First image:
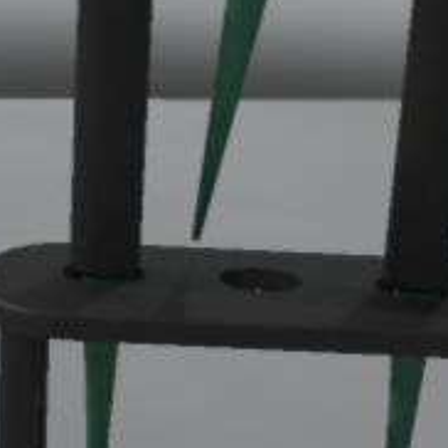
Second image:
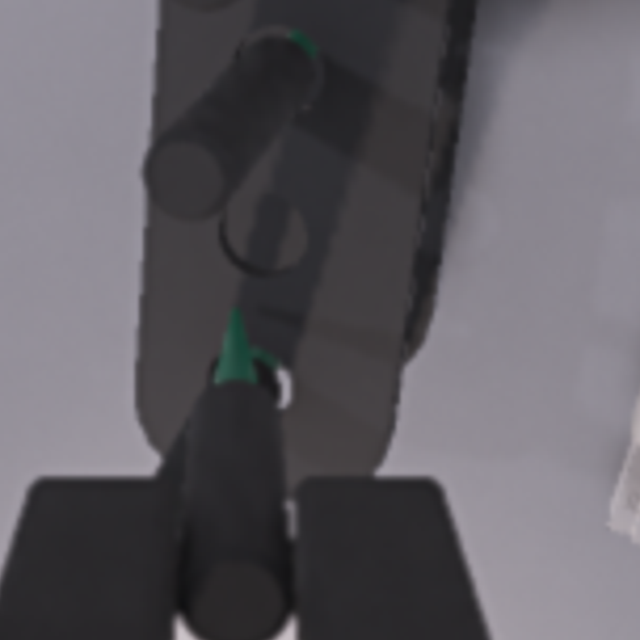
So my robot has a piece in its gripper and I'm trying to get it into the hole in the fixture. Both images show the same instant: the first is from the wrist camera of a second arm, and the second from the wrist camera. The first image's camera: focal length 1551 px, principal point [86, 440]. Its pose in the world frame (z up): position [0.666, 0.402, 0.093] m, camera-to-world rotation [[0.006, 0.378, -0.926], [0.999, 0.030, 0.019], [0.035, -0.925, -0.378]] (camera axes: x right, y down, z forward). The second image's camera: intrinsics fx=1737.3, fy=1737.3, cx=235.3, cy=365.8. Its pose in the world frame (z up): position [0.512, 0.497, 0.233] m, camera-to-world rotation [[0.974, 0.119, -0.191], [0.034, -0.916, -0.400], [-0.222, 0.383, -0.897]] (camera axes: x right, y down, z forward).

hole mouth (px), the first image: [260, 279]
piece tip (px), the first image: [195, 238]
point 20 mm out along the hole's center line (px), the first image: [272, 123]
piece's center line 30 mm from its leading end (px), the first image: [243, 13]
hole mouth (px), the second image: [262, 235]
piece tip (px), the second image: [235, 312]
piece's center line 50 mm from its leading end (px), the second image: [235, 453]
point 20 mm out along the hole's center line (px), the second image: [224, 292]
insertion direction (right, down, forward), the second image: [0.22, -0.38, 0.90]
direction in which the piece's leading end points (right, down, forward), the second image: [0.00, -0.29, 0.96]
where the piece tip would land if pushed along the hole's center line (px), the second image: [244, 299]
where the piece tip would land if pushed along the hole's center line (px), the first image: [193, 273]
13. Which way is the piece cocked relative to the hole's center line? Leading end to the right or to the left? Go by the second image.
left
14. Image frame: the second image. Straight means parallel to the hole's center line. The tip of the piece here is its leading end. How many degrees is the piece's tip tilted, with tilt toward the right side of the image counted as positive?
-13°
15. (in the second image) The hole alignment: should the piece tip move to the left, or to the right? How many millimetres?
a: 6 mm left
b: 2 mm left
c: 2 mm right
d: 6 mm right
c
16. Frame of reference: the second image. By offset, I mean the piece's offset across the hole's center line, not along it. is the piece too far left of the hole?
yes
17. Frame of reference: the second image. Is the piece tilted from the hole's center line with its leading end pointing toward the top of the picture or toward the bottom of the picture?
down
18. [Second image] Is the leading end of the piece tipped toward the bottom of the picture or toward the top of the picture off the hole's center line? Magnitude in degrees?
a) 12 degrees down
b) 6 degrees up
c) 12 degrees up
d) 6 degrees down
d
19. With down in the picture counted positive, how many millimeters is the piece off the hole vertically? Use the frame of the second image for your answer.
8 mm
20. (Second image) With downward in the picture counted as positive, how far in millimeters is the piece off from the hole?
+8 mm
